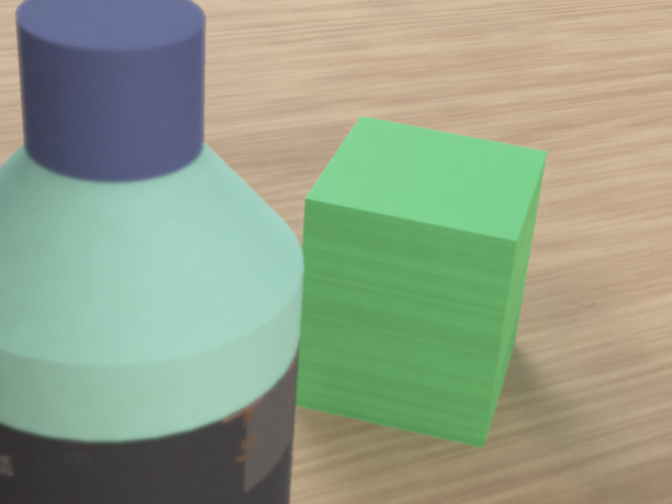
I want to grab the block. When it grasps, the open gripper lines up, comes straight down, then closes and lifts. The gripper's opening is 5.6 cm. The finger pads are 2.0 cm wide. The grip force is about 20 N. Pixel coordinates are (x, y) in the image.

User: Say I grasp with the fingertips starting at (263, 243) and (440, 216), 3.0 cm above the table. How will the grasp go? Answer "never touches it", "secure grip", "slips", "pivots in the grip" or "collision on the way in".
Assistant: slips
